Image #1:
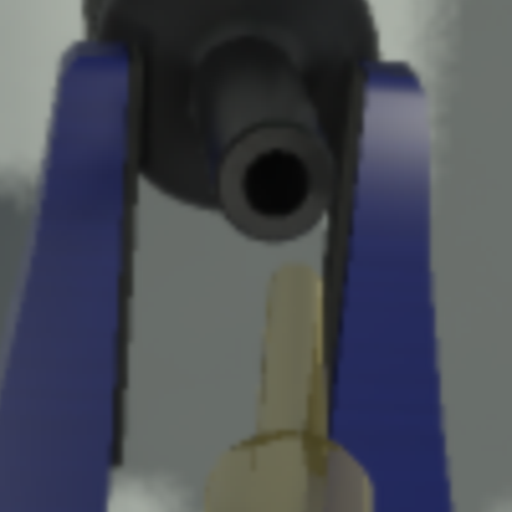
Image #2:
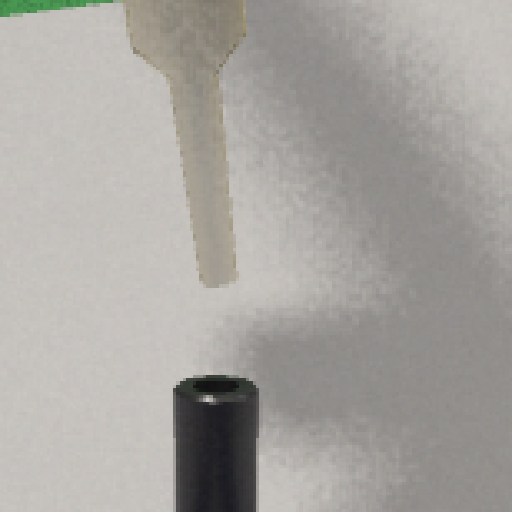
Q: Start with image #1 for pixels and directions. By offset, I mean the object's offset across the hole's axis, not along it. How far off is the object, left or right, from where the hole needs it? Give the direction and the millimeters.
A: 1 mm left

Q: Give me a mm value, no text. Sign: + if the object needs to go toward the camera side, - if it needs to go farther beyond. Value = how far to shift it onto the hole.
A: 3

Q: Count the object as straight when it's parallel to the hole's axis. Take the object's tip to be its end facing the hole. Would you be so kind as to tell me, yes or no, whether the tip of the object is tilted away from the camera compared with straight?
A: No

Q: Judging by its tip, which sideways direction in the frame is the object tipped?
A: Right

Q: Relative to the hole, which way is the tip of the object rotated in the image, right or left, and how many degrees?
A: Right, 11 degrees

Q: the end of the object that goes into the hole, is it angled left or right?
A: right
